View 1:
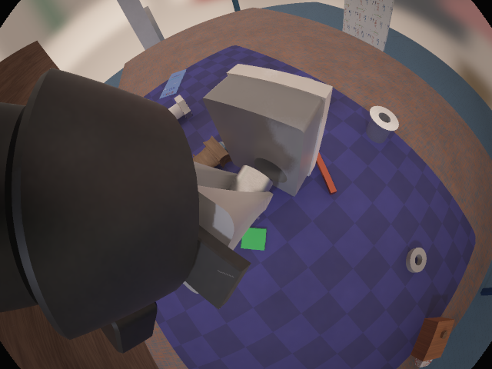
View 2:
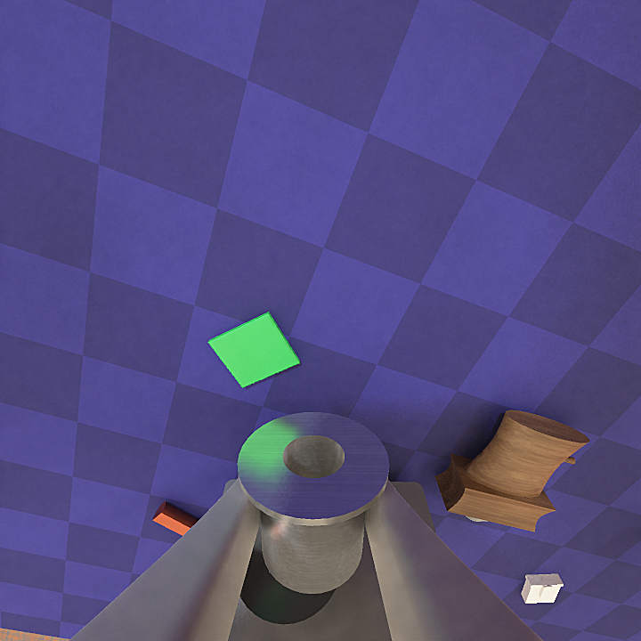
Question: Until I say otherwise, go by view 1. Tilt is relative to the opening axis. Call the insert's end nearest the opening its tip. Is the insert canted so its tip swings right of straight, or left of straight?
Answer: Left
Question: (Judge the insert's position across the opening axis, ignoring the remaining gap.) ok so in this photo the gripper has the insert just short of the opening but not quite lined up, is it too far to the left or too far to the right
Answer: too far to the left
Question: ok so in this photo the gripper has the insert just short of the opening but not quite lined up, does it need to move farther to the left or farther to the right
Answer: farther to the right
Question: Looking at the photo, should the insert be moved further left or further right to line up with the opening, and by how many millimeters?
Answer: Further right, 7 mm
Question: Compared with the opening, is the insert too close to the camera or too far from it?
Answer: Too far
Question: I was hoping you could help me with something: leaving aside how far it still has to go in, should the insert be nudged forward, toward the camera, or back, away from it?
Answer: forward
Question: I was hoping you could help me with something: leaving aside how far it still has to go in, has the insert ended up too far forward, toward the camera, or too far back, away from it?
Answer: back
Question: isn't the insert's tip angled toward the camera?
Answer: yes
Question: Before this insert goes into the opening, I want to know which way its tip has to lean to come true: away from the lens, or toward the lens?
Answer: Away from the lens
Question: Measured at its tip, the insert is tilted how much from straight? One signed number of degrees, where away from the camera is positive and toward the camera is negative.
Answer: -7°
